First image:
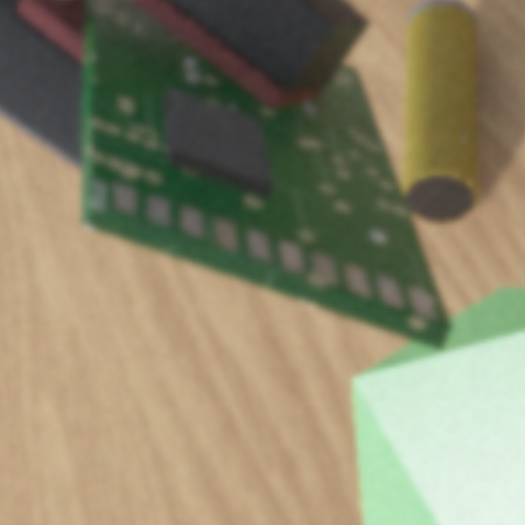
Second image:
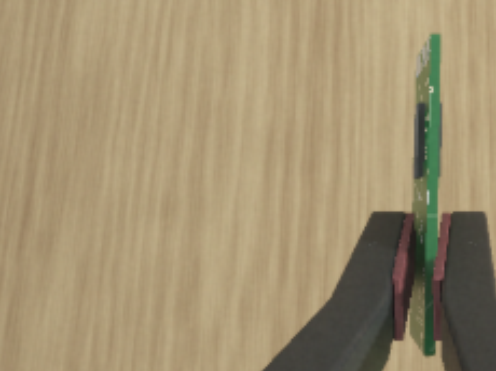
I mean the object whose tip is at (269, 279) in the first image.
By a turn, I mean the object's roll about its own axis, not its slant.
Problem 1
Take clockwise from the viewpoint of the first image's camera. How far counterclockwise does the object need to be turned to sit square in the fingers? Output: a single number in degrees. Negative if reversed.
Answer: -11.4
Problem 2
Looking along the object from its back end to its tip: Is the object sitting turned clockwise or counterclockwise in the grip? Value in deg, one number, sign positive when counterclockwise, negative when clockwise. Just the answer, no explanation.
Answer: -11.4
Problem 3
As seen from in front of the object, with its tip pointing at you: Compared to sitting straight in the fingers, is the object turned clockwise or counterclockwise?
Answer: Counterclockwise
